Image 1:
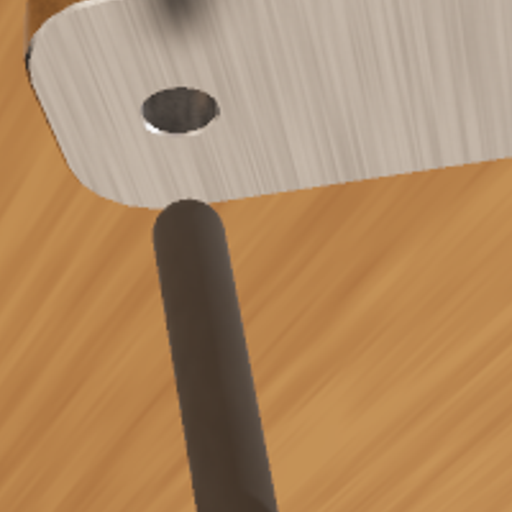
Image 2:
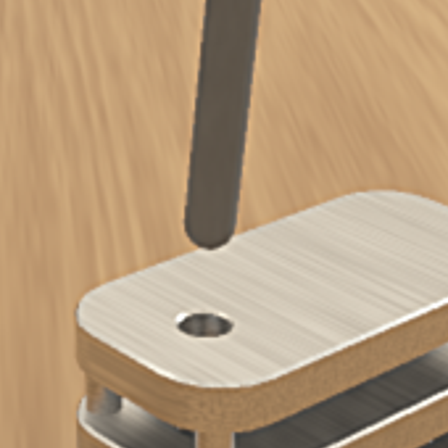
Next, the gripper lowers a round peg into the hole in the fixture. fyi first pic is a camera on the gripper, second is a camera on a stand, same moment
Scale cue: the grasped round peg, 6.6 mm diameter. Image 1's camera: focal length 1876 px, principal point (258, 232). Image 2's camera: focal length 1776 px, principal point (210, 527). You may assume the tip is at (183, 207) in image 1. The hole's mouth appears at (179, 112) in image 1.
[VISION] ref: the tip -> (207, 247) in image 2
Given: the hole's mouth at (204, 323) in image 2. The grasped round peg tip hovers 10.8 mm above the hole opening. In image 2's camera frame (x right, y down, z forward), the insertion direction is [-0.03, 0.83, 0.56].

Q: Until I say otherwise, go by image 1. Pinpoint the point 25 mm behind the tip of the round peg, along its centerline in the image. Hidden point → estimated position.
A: (225, 442)
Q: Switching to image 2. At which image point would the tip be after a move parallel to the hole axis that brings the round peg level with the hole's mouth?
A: (205, 324)
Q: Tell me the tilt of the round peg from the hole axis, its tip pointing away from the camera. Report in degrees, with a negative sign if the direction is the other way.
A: -4
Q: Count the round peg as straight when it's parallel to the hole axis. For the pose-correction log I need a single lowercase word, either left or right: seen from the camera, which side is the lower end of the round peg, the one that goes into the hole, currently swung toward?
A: left
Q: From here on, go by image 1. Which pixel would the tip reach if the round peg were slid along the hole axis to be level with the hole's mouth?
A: (179, 114)
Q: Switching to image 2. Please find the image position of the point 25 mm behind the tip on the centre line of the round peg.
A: (228, 49)
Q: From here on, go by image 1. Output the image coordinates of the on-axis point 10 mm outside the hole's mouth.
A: (183, 198)
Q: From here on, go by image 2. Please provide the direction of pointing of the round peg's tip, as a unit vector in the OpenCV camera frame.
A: [-0.10, 0.86, 0.49]
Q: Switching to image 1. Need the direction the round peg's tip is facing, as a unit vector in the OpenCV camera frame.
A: [-0.16, -0.80, 0.58]
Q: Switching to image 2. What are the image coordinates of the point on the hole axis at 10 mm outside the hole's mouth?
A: (206, 253)
